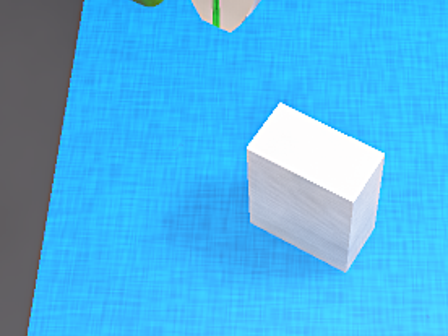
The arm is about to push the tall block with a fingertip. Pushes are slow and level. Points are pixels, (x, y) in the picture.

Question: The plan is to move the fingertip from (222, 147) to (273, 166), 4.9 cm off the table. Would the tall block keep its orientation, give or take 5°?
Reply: Yes
